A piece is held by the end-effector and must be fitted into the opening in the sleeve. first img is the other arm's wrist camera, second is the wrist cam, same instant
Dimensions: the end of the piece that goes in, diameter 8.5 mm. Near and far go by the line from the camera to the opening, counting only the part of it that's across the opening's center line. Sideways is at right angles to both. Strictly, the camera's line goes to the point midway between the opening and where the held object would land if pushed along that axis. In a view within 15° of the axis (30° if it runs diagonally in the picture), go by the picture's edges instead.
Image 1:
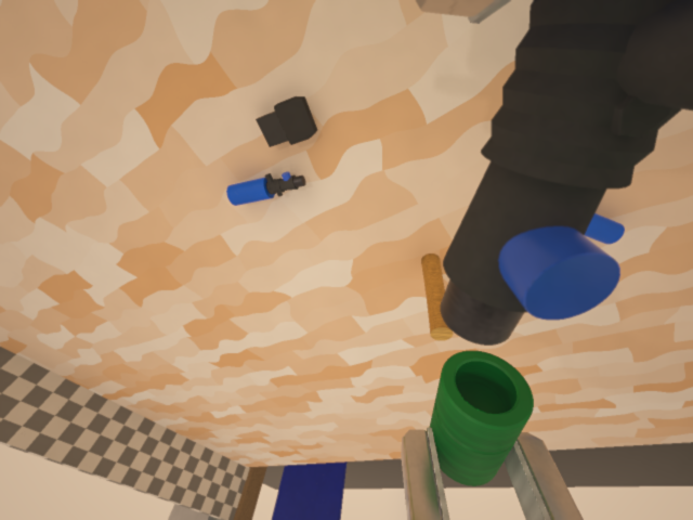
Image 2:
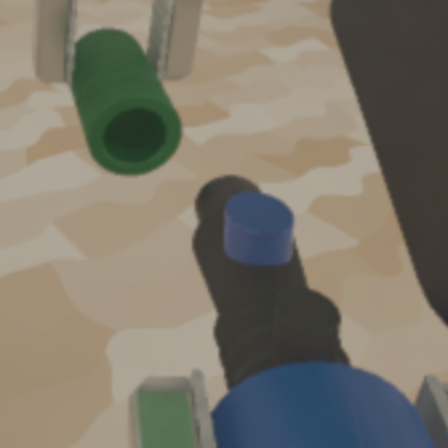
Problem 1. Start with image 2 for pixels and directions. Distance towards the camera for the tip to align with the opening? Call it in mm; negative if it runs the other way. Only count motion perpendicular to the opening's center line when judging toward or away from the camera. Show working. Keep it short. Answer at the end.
Image 2: tip at (228, 202), opening at (135, 137)
Image 1: tip at (473, 318), opening at (485, 384)
Let g be the gap along the axis, d the offset away from image 2's camera, and s the offset to the right in image 2
s ≈ 7.5 mm
In image 2 it looks 11.2 mm out along the axis: 0.6 g + 0.8 d - 0.05 s = 11.2
In image 1 it looks -3.6 mm across the axis (right is positive): -0.87 d - 0.5 s = -3.6
Solving: g = 19.5 mm, d = -0.2 mm
So: -0.2

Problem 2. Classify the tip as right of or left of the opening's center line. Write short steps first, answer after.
Tip at (228, 202), opening at (135, 137)
Gap along the axis ≈ 19.5 mm
Pushed straight in, it lands at (181, 116)
Its miss has a component of 50.5 px right
Scale that way ≈ 6.74 px/mm
Offset = 50.5 / 6.74 = 7.5 mm
So: Right

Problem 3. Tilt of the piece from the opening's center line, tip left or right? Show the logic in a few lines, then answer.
Tip at (228, 202)
20 mm back along its center line: (274, 337)
If it were straight, that would be at (303, 338)
The difference has a component of 25.7 px left
At about 10.45 px/mm, that's 25.7 / 10.45 = 2.5 mm
Its back end leans asin(2.5 / 20) = 7° that way, so its tip points right
So: Right

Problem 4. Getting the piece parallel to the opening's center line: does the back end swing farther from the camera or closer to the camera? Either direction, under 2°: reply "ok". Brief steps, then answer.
If it were straight, the piece would be seen about 43° from end-on
It's seen about 40° from end-on
Its back end leans 43 - 40 = 3° closer to the camera, so its tip points farther from the camera
So: Farther

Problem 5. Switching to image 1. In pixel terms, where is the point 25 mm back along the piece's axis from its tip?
(588, 83)

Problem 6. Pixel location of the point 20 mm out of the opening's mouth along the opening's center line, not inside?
(518, 296)

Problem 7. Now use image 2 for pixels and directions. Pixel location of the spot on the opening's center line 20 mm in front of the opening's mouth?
(174, 230)

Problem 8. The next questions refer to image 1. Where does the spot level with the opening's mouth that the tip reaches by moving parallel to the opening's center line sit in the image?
(450, 403)

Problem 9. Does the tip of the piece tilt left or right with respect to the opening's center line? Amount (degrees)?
Left, 7°
